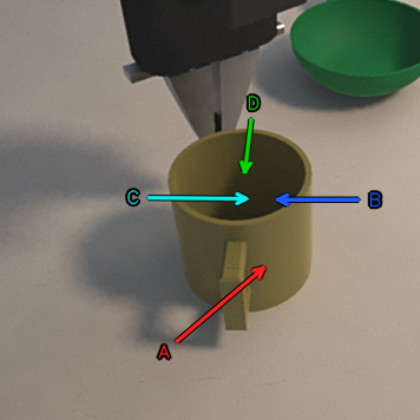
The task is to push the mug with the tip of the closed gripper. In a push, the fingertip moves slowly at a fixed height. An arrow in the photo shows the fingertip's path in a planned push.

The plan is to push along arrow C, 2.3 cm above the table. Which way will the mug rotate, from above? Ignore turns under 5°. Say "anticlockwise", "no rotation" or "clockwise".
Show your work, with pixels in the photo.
The push goes from [148, 197] to [246, 198].
In the photo, it goes mostly right.
The center of mass is at [244, 234]. Projected to the push's height, it's at [244, 243].
The push's line passes above the center of mass.
Pushing right, above the center of mass, turns it clockwise.
Answer: clockwise
